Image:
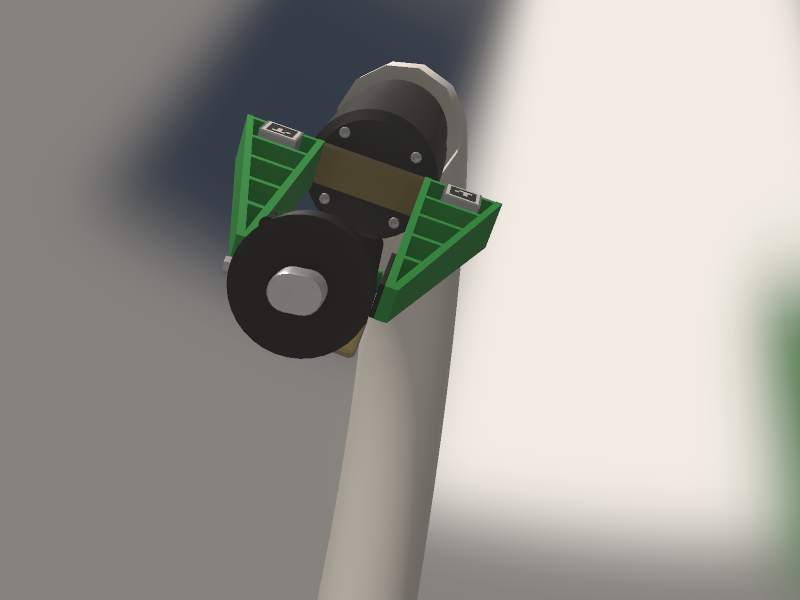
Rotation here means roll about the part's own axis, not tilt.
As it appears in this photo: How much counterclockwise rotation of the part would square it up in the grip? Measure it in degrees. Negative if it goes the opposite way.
-7

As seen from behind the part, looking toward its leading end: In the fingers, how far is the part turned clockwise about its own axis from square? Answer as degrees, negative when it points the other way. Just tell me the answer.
7

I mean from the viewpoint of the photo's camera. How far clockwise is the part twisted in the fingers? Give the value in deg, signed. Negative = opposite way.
-7

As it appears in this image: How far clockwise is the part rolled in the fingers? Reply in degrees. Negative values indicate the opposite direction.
-7
